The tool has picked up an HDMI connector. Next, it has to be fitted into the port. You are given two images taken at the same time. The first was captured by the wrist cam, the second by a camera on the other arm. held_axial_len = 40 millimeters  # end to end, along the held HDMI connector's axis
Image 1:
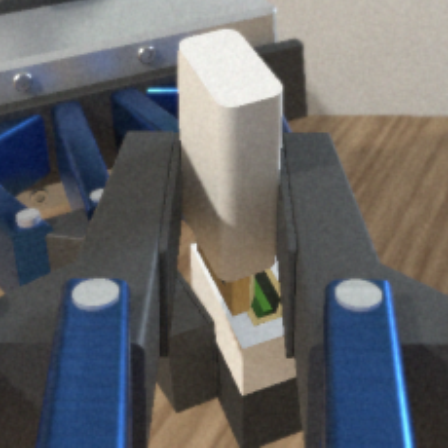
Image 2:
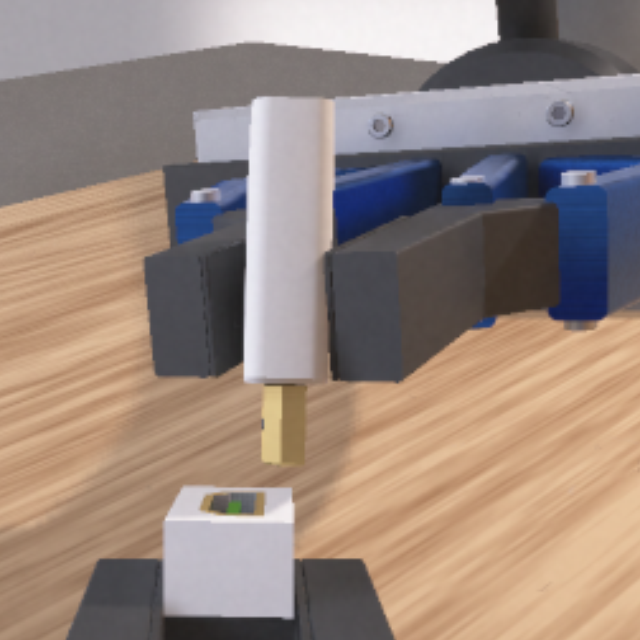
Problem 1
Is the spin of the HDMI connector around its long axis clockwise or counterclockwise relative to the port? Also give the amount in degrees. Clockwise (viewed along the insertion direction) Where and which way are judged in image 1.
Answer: 2.3° counterclockwise
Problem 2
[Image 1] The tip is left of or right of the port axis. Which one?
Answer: left
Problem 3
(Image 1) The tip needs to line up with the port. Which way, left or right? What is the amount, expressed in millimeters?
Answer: 4.2 mm right
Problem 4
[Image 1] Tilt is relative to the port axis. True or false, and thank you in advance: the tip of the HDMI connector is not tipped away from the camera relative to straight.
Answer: False
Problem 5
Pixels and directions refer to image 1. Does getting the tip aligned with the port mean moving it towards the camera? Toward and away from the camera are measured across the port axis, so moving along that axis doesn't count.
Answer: no
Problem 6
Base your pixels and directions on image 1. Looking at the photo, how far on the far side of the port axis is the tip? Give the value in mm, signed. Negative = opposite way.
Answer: -4.0
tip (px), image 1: (227, 278)
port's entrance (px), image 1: (254, 281)
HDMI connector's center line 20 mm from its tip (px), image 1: (227, 181)
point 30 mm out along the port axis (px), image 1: (255, 127)
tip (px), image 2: (281, 461)
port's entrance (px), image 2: (233, 502)
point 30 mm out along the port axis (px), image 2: (235, 239)
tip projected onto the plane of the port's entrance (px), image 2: (280, 500)
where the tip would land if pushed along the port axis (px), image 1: (227, 300)
